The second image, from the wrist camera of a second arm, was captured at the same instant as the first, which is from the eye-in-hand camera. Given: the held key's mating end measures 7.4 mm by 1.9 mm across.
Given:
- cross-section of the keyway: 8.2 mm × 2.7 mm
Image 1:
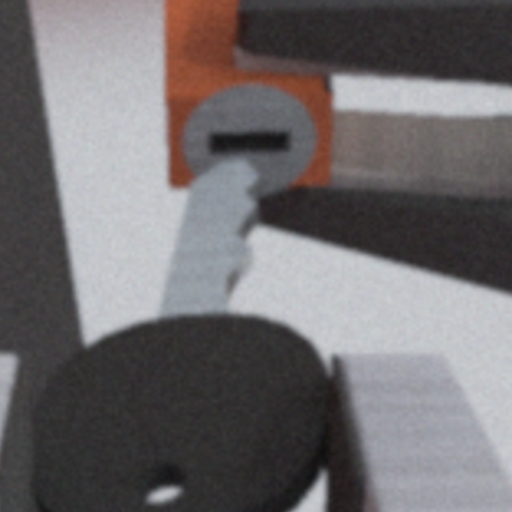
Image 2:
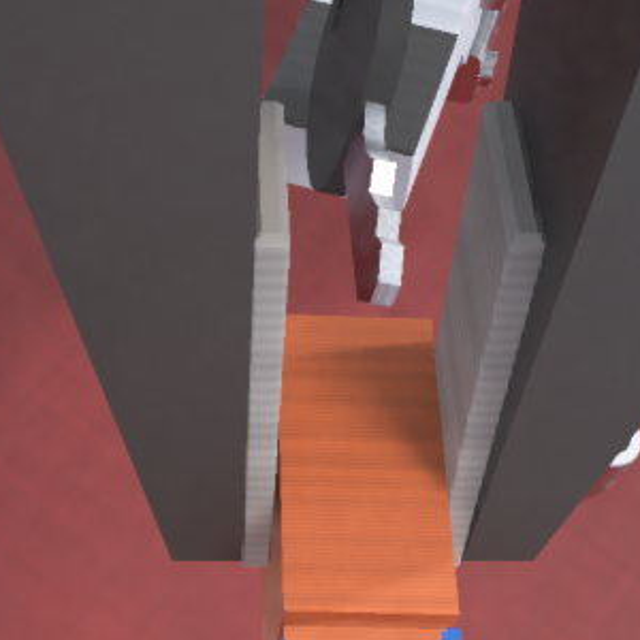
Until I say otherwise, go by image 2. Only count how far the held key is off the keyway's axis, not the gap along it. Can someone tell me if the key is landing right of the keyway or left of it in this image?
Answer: It's landing right of it.
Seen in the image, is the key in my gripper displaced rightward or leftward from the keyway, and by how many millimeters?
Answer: Rightward, 4.0 mm
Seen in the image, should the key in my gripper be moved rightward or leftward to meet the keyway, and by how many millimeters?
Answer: Leftward, 4.0 mm
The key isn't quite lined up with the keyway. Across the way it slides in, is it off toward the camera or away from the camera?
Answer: away
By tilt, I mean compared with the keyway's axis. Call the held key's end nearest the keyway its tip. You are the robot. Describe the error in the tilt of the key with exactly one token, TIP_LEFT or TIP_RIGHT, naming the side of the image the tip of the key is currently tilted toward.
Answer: TIP_RIGHT
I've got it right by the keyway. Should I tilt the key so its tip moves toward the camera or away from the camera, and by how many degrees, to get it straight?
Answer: Tip away from the camera, 10°
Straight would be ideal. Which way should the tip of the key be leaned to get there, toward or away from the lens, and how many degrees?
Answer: Away from the lens, 10°
